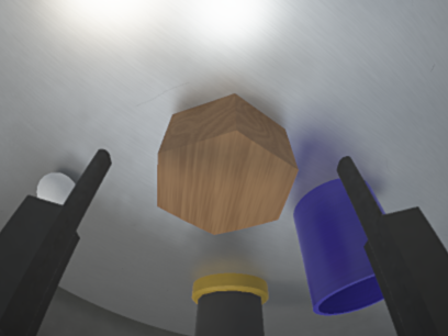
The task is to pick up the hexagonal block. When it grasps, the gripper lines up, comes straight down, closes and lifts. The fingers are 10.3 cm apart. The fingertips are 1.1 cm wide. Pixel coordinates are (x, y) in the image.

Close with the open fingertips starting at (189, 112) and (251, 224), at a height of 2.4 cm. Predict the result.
It's held firmly, and lifts cleanly.
